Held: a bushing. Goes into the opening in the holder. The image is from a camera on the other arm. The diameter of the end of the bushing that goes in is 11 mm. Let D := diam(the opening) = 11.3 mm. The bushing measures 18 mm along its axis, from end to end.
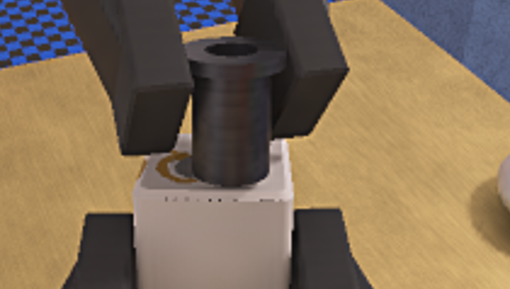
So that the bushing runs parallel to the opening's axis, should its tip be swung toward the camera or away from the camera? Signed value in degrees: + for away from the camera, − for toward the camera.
0
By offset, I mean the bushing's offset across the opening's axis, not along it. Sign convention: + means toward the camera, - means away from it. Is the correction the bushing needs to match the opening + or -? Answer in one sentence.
The correction is -.
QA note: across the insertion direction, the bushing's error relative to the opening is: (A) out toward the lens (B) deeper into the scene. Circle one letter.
A
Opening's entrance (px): (212, 163)
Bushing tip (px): (230, 170)
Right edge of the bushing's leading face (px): (269, 170)
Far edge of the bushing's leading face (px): (230, 155)
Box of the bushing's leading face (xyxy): [192, 155, 269, 186]
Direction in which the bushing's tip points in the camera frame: [0.00, 0.97, 0.23]
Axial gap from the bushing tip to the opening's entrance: 1.2 mm
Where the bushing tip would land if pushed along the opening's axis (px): (230, 178)
